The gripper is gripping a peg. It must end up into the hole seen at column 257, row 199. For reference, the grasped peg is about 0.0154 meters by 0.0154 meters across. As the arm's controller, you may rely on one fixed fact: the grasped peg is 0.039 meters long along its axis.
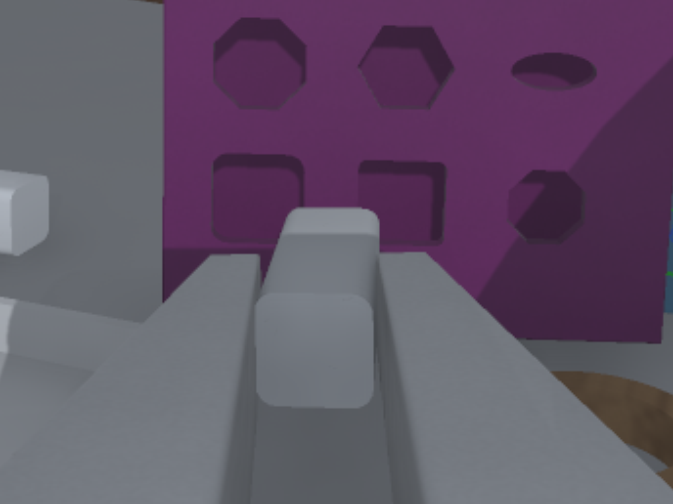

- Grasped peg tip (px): (332, 253)
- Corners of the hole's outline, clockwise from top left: (211, 152), (305, 155), (303, 245), (210, 242)
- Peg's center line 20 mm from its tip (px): (324, 298)
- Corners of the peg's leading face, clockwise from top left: (285, 207), (379, 208), (380, 300), (286, 298)
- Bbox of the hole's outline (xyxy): [210, 152, 305, 245]
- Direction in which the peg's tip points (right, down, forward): [0.09, -0.11, 0.99]
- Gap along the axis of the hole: 8.9 mm
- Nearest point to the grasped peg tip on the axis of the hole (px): (253, 216)

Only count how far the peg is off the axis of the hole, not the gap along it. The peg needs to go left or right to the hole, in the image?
Left

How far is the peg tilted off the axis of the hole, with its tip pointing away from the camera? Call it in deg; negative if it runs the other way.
2

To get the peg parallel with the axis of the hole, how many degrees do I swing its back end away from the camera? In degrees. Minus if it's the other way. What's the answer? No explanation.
2

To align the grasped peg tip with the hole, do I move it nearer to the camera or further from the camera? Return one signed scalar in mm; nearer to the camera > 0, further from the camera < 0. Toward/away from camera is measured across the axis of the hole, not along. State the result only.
4.9

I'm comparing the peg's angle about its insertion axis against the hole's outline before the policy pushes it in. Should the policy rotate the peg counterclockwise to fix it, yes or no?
No.

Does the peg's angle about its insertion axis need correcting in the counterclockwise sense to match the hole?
No.

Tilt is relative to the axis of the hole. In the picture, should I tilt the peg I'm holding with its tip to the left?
Yes
